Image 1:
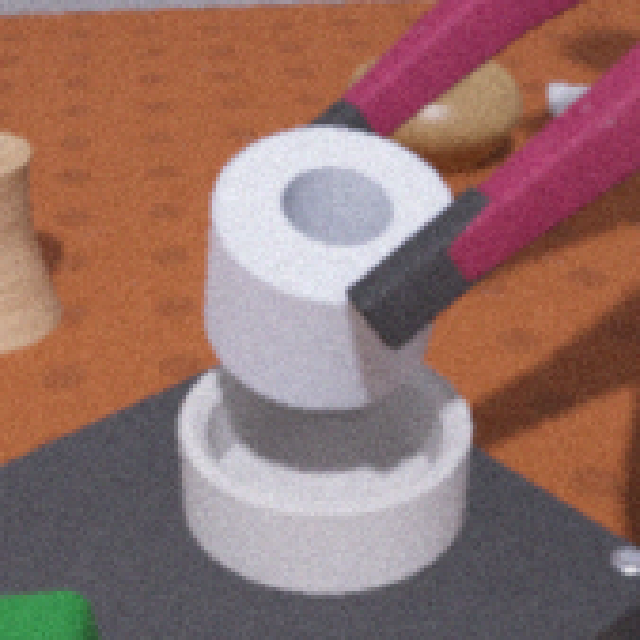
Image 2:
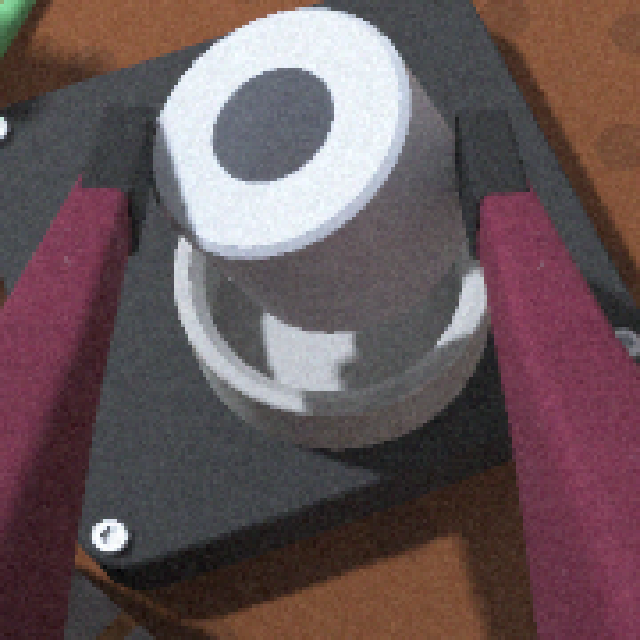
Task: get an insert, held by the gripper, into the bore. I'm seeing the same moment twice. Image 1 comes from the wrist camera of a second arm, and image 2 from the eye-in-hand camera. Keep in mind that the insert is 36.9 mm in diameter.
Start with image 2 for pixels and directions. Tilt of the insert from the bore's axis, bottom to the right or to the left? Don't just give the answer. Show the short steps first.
Bottom at (350, 213)
20 mm back along its center line: (292, 147)
If it were straight, that would be at (340, 143)
The difference has a component of 48.9 px to the left
At about 7.67 px/mm, that's 48.9 / 7.67 = 6.4 mm
Its tail end leans asin(6.4 / 20) = 19° that way, so its bottom points to the right
So: right
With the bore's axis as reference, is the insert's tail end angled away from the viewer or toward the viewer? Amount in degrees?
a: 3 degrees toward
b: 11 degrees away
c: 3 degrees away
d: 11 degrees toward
c
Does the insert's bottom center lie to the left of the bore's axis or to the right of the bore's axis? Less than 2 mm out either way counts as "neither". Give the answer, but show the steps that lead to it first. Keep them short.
Bottom at (350, 213), bore at (332, 265)
Gap along the axis ≈ 17.3 mm
Pushed straight in, it lands at (357, 264)
Its miss has a component of 24.7 px to the right
Scale that way ≈ 6.59 px/mm
Offset = 24.7 / 6.59 = 3.7 mm
So: right
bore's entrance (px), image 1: (325, 416)
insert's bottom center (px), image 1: (317, 317)
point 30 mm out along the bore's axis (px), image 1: (326, 261)
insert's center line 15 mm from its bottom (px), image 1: (328, 256)
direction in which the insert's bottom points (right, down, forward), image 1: [-0.11, 0.69, 0.72]
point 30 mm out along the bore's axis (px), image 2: (316, 170)
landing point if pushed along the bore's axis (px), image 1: (317, 403)
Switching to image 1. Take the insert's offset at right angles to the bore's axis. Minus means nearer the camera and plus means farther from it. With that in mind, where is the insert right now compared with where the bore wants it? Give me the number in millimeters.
+3.6 mm
